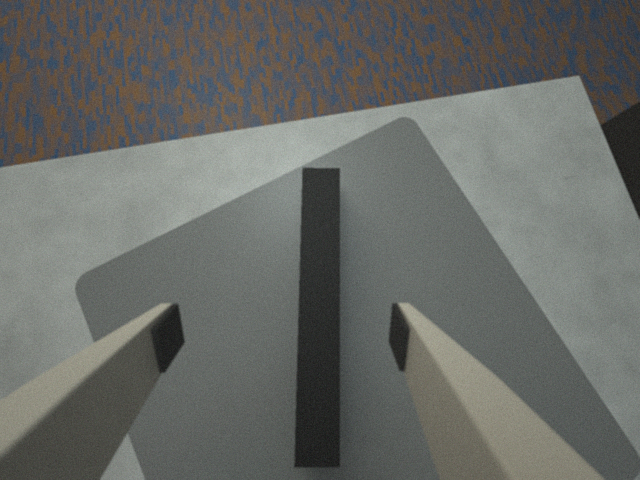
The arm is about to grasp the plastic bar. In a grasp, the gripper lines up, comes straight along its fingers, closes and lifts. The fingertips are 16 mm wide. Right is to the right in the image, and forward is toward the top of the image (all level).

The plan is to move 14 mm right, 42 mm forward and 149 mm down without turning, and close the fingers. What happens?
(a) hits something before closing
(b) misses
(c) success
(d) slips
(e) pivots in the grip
c

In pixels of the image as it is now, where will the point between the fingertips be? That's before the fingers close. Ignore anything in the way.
(320, 258)

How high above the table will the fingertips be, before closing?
9 mm

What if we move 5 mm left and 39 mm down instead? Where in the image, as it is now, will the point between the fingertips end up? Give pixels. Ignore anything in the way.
(285, 315)

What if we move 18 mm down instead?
(291, 318)
